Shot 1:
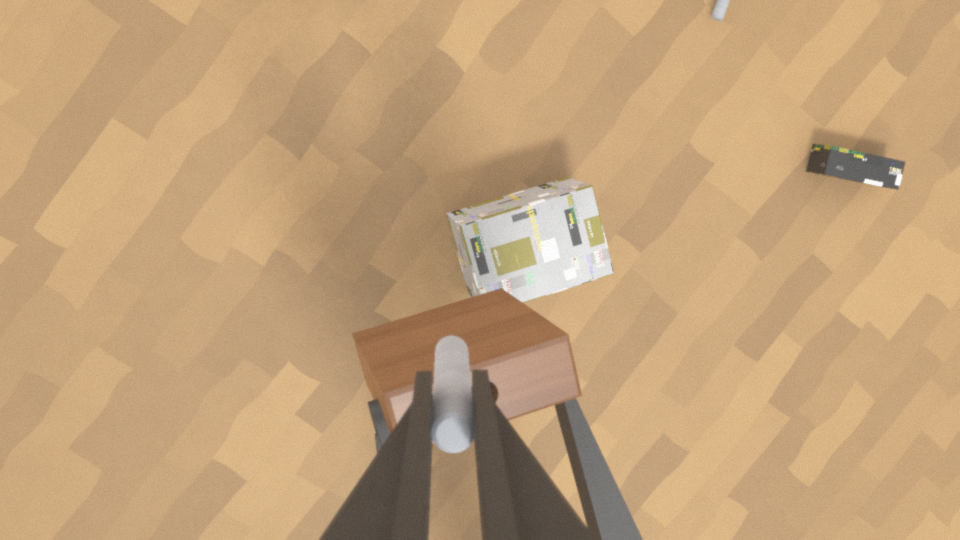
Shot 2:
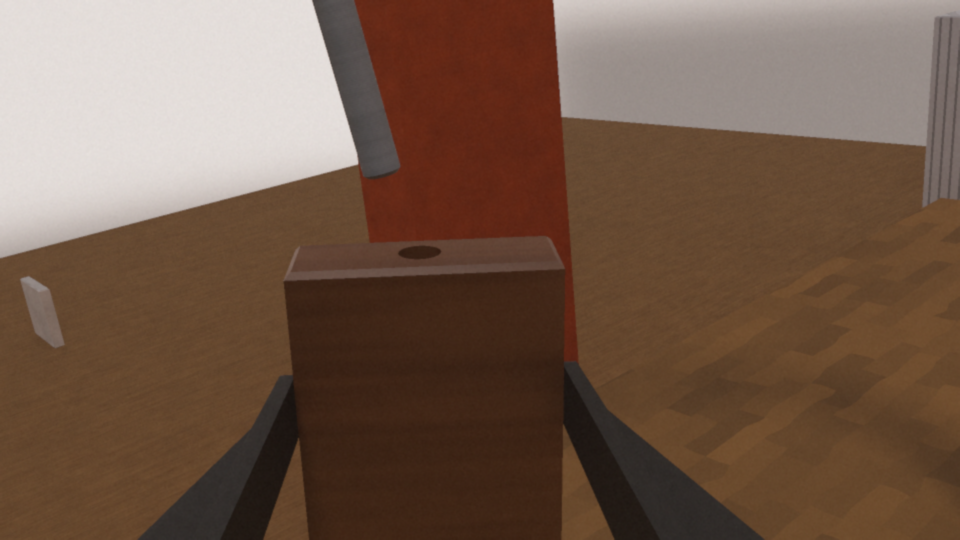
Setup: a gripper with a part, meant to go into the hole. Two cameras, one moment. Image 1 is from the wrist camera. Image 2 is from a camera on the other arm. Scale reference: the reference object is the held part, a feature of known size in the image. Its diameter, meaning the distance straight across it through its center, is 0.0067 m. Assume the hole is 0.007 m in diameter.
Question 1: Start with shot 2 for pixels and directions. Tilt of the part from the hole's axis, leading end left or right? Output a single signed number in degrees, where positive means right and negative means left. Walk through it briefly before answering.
Leading end at [383, 175]
20 mm back along its center line: [350, 60]
If it were straight, that would be at [376, 57]
The difference has a component of 26.6 px left
At about 6.02 px/mm, that's 26.6 / 6.02 = 4.4 mm
Its tail end leans asin(4.4 / 20) = 13° that way, so its leading end points right
So: 13
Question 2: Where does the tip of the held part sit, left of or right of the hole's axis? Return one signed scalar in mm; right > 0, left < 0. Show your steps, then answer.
Leading end at [383, 175], hole at [419, 252]
Gap along the axis ≈ 9.4 mm
Pushed straight in, it lands at [385, 226]
Its miss has a component of 32.4 px left
Scale that way ≈ 5.91 px/mm
Offset = 32.4 / 5.91 = 5.5 mm
So: -5.5
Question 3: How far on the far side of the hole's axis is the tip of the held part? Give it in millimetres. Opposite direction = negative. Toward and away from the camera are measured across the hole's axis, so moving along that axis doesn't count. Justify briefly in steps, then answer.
Shot 2: leading end at [383, 175], hole at [419, 252]
Shot 1: leading end at [451, 350], hole at [483, 395]
Let g be the gap along the axis, d the offset away from shot 2's camera, and s the offset to the right in shot 2
s ≈ -5.5 mm
In shot 2 it looks 13.7 mm out along the axis: 0.95 g + 0.31 d + 0.01 s = 13.7
In shot 1 it looks -11.1 mm out along the axis: 0.41 g - 0.84 d + 0.36 s = -11.1
Solving: g = 9.4 mm, d = 15.5 mm
So: 15.5
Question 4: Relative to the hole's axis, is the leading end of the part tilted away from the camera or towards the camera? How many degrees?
Towards, 4 deg
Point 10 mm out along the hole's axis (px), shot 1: [496, 410]
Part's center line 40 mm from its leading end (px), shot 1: [452, 418]
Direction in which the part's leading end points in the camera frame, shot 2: [0.24, 0.93, 0.29]
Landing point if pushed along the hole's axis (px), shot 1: [441, 338]
